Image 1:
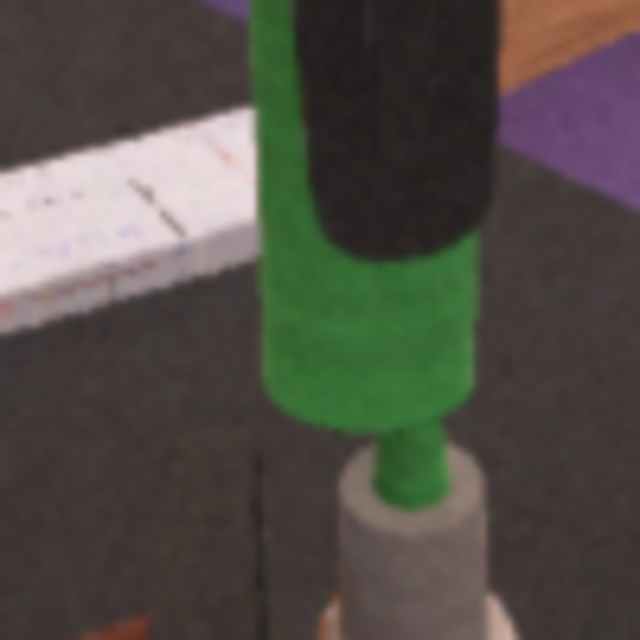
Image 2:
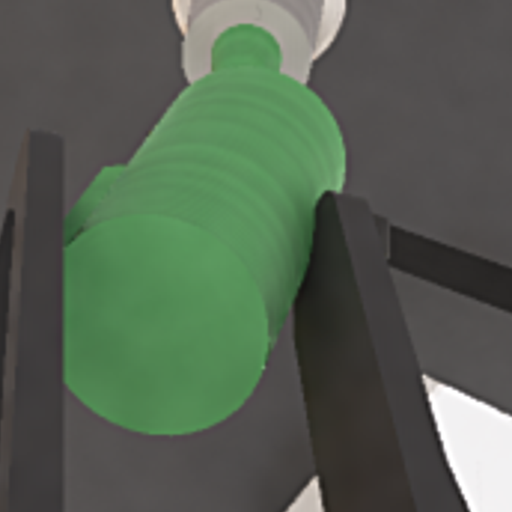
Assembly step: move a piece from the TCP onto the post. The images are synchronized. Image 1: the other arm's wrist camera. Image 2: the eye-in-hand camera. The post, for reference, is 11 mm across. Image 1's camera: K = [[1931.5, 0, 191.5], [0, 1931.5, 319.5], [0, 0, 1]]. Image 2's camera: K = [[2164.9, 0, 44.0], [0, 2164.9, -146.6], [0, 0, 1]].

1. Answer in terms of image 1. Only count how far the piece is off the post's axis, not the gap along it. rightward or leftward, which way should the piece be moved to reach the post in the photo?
rightward

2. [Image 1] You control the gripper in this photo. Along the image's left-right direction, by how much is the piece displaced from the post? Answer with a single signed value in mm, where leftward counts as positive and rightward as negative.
+2.7 mm

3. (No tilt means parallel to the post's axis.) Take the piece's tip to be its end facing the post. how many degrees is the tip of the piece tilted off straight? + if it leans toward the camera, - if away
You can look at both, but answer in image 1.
+7.8°

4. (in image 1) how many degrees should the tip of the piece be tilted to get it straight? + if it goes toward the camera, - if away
-7.8°

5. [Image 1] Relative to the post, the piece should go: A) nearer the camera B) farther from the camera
B

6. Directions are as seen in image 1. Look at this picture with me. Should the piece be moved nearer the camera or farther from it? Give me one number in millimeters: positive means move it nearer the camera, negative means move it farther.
-2.3 mm
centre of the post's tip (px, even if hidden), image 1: [409, 373]
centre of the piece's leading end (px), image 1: [368, 379]
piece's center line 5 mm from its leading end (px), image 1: [368, 312]
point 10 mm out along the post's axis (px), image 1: [406, 249]
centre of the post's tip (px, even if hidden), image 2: [237, 104]
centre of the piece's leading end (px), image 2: [252, 155]
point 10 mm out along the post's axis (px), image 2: [227, 157]
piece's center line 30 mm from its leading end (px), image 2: [161, 312]
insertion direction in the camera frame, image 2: [0.15, -0.25, 0.96]
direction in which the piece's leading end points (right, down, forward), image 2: [0.27, -0.18, 0.95]
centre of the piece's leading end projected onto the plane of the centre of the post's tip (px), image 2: [253, 147]
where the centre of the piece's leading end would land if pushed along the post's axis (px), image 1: [369, 396]

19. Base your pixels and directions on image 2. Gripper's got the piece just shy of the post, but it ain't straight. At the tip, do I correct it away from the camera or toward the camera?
Toward

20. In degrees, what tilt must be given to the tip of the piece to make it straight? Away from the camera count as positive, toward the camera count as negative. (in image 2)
-3.0°
